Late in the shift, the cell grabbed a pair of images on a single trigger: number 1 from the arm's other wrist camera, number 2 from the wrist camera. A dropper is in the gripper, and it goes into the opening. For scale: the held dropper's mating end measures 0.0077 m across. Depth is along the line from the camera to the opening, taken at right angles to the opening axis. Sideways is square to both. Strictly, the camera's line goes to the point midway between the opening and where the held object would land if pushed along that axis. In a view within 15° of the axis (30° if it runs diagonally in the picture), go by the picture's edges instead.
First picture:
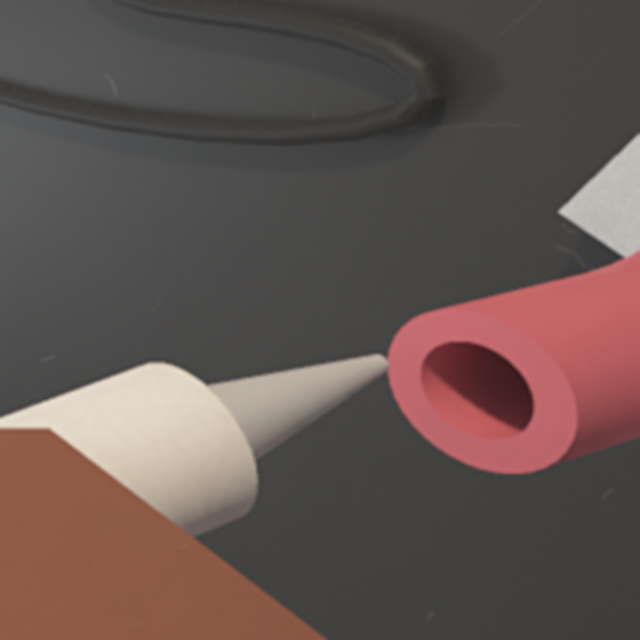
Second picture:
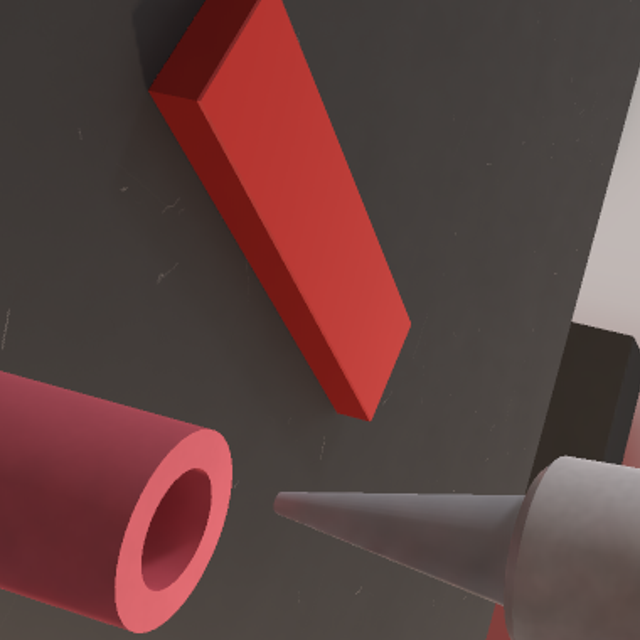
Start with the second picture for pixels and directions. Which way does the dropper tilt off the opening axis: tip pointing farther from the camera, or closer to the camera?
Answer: Farther

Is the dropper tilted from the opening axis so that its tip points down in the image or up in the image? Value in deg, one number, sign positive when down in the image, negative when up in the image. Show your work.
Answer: Tip at (279, 502)
20 mm back along its center line: (533, 553)
If it were straight, that would be at (537, 577)
The difference has a component of 20.3 px up in the image
At about 15.45 px/mm, that's 20.3 / 15.45 = 1.3 mm
Its rear end leans asin(1.3 / 20) = 4° that way, so its tip points down in the image
=> 4

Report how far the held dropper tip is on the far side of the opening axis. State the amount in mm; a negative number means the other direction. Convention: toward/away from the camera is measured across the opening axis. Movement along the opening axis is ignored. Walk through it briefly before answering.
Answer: The second picture: tip at (279, 502), opening at (178, 528)
The first picture: tip at (380, 363), opening at (474, 389)
Let g be the gap along the axis, d the offset away from the second picture's camera, and s the offset downward in the second picture
s ≈ -3.6 mm
In the second picture it looks 6.1 mm out along the axis: 0.9 g + 0.44 d + 0.01 s = 6.1
In the first picture it looks -4.1 mm across the axis (down is positive): -0.88 d + 0.47 s = -4.1
Solving: g = 5.5 mm, d = 2.7 mm
=> 2.7

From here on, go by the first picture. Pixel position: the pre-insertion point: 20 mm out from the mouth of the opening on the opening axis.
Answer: (301, 439)

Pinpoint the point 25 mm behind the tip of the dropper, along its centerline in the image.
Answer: (149, 454)

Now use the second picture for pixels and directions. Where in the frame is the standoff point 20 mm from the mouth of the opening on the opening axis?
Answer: (438, 607)

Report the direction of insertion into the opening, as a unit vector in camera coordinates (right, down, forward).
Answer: [-0.95, -0.19, 0.23]

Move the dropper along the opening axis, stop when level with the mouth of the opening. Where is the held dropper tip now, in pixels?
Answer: (213, 483)

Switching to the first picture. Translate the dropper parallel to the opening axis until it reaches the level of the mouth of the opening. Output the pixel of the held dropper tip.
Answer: (424, 351)

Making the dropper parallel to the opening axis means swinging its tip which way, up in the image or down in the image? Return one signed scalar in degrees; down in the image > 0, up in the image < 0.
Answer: 5
